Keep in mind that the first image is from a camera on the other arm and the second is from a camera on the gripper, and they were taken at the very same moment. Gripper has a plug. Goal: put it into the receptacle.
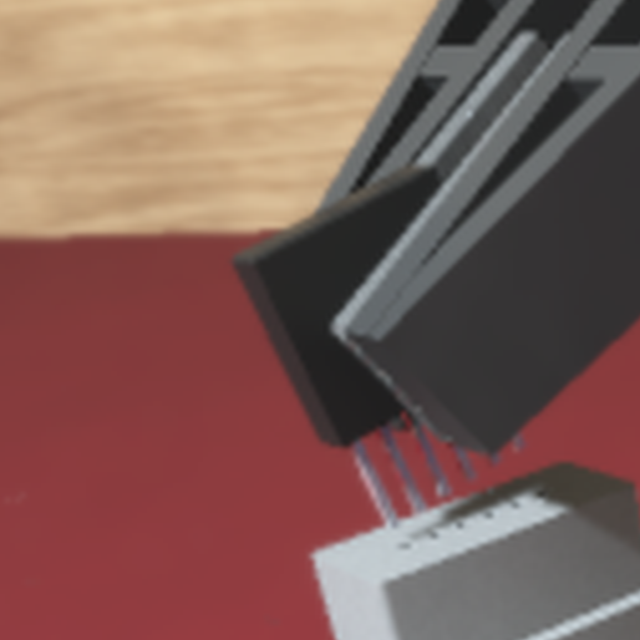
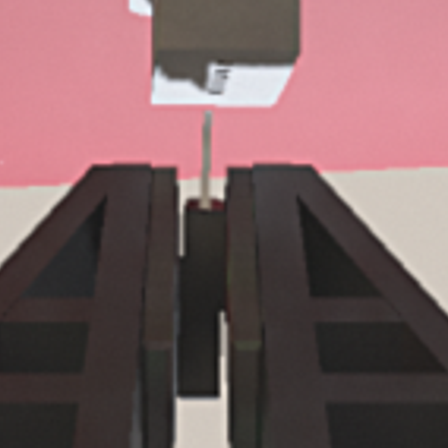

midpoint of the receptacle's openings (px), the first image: (476, 518)
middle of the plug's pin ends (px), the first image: (458, 486)
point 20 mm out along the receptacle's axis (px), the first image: (416, 267)
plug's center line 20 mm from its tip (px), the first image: (350, 248)
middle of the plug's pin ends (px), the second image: (207, 111)
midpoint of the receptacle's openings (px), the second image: (220, 79)
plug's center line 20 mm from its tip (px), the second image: (199, 347)
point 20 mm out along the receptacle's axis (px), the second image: (220, 317)
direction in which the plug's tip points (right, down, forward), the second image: [0.03, -1.00, -0.04]
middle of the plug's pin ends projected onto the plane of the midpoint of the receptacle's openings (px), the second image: (207, 80)
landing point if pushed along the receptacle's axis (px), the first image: (465, 517)
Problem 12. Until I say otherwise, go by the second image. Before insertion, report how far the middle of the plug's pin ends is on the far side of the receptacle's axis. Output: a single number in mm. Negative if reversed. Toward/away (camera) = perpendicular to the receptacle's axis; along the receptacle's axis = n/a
0.3
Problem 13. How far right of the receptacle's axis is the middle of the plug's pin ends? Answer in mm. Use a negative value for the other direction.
-1.1
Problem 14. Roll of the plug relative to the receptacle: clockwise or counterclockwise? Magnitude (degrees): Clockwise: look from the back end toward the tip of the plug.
counterclockwise, 3 deg
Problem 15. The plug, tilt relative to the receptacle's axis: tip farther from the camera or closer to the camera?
closer
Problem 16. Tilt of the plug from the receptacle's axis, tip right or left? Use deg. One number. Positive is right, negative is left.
2
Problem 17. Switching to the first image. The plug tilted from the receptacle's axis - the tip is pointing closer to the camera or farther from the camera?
farther
